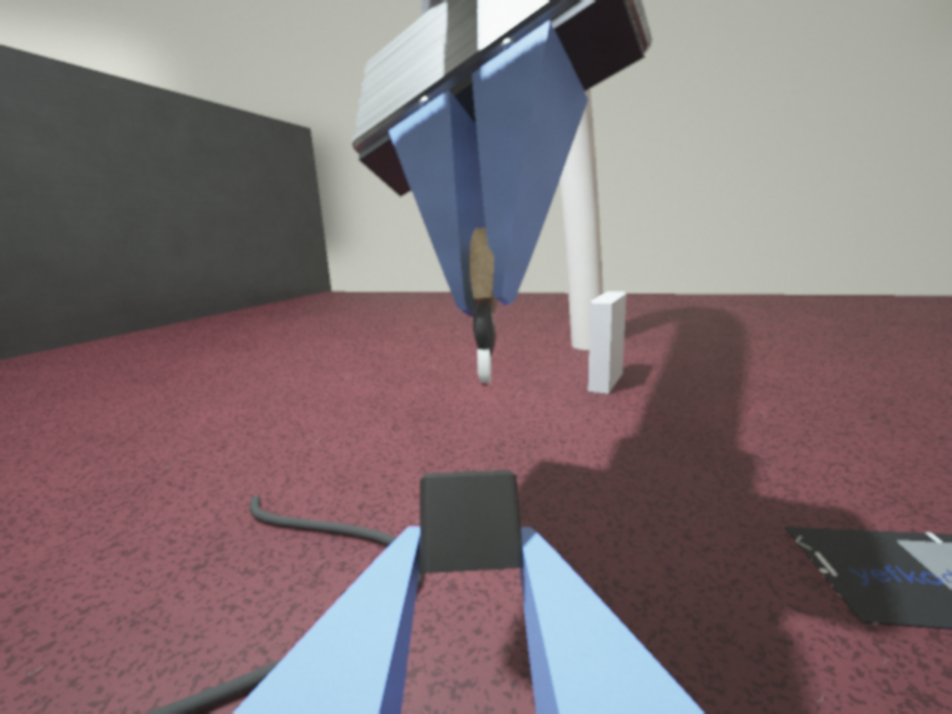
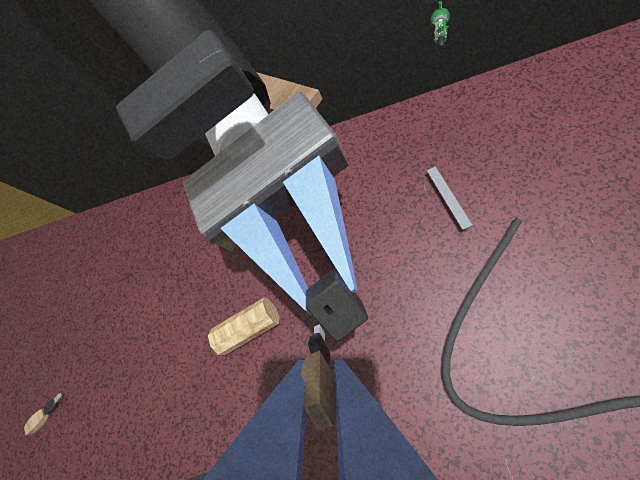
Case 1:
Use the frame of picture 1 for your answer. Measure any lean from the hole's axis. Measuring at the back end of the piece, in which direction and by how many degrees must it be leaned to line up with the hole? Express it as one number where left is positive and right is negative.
+3°

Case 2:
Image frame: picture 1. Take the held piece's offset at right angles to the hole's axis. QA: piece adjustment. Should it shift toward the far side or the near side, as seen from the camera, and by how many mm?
Far side, 4.5 mm

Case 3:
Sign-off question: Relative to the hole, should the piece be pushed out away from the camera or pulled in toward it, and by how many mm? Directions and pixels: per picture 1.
Out away from the camera, 4.5 mm

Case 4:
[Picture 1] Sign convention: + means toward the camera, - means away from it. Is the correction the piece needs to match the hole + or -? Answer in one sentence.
The correction is -.

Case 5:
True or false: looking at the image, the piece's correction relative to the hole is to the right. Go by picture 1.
False
